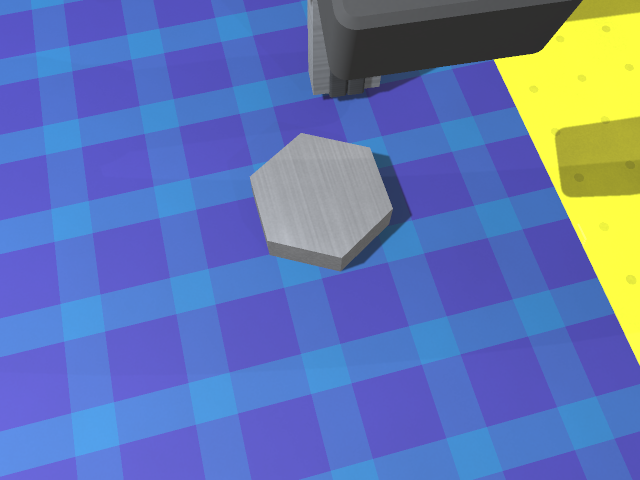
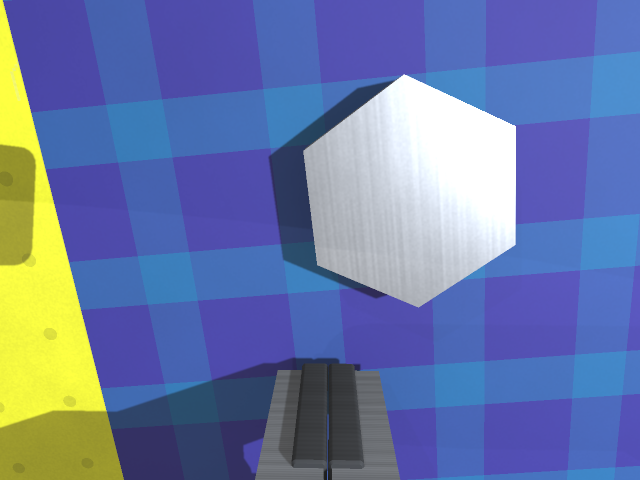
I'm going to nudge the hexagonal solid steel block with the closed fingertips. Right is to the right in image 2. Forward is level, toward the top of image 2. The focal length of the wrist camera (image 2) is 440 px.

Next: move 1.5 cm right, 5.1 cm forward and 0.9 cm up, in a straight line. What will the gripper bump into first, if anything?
The hexagonal solid steel block

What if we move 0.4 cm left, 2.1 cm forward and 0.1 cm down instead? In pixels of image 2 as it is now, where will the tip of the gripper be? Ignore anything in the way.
(311, 317)

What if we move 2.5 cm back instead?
(327, 463)
